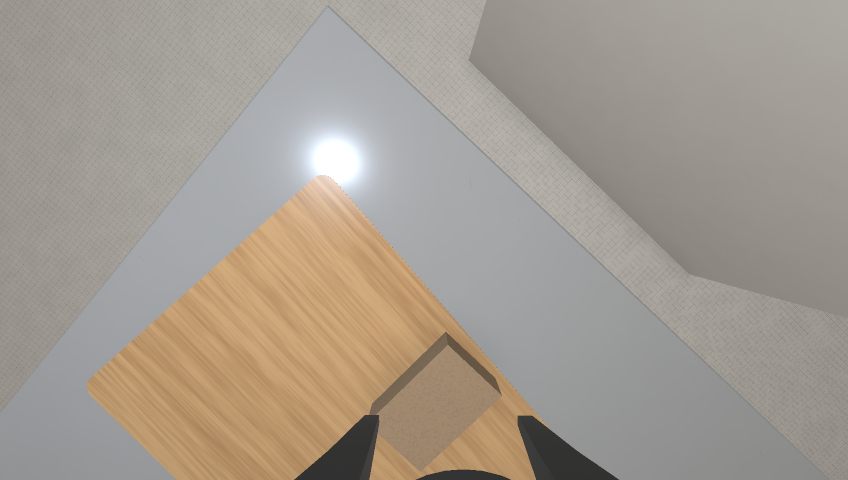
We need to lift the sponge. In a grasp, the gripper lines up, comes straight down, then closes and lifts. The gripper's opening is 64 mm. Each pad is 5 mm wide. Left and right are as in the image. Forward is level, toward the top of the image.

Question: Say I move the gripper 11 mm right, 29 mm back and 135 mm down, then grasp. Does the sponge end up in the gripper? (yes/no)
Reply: no

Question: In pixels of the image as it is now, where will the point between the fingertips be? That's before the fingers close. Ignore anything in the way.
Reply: (450, 347)

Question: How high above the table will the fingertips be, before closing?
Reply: 18 mm

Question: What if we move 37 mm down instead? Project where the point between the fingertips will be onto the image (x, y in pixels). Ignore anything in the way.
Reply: (443, 376)

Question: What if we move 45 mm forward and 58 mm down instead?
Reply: (442, 290)

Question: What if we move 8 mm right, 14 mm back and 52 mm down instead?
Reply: (454, 384)

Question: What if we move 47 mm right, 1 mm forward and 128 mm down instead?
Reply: (493, 318)

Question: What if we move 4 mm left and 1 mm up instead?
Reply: (440, 420)

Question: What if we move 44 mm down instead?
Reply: (443, 370)
